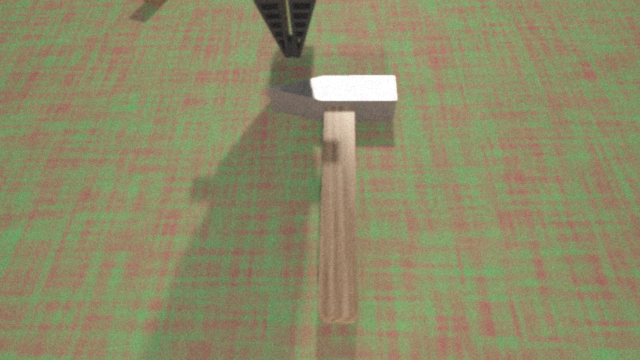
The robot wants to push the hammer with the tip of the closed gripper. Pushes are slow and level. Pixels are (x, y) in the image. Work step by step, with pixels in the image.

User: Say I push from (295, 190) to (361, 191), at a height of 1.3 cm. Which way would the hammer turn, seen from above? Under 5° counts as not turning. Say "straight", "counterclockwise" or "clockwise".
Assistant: Center of mass: (343, 107)
Looking along the push, its line passes 7.6 cm right of the center of mass.
Pushing on the right turns it counterclockwise.
Answer: counterclockwise
